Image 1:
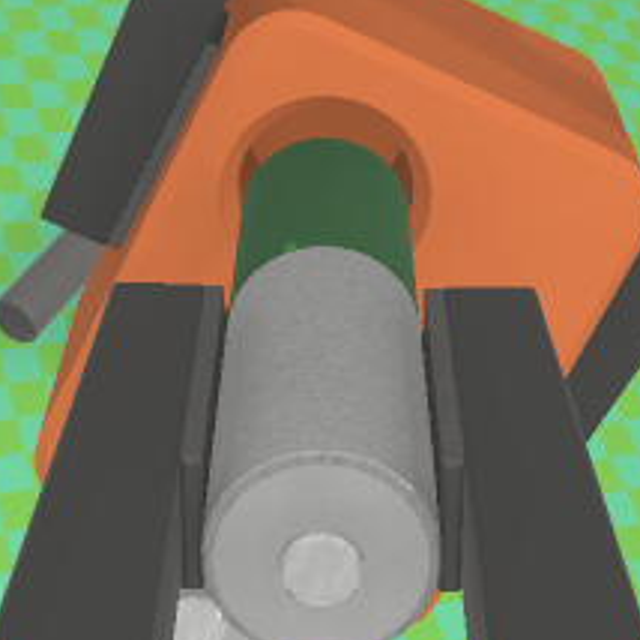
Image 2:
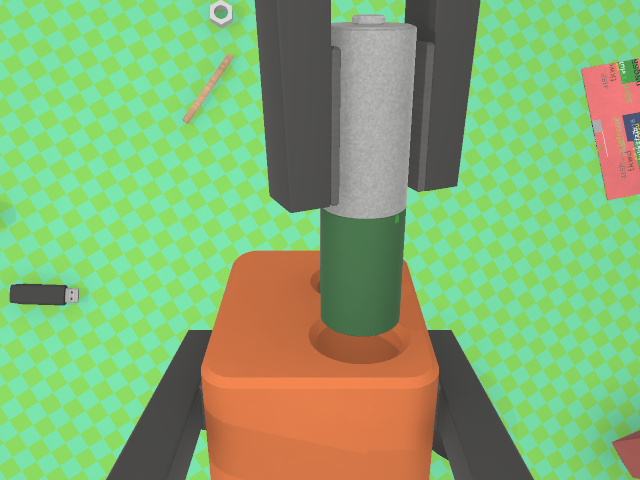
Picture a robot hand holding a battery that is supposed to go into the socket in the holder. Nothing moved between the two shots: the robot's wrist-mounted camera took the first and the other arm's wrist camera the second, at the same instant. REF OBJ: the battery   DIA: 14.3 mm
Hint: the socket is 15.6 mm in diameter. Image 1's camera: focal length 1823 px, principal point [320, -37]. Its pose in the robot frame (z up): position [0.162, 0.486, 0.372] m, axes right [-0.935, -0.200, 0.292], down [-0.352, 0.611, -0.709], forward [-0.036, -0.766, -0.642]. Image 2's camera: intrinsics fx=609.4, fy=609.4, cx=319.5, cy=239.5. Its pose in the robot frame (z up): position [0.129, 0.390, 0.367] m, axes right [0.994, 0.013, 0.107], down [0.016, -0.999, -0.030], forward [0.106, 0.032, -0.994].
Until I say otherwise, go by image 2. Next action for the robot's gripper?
It's lined up and straight, so guide it straight in.
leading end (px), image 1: [324, 214]
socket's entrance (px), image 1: [325, 196]
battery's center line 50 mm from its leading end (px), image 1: [321, 561]
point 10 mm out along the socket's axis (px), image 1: [324, 245]
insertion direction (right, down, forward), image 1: [0.01, -0.28, 0.96]
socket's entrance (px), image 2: [359, 334]
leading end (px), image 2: [359, 316]
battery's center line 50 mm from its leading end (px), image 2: [368, 24]
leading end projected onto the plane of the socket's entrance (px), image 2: [359, 334]
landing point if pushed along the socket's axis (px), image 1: [325, 196]
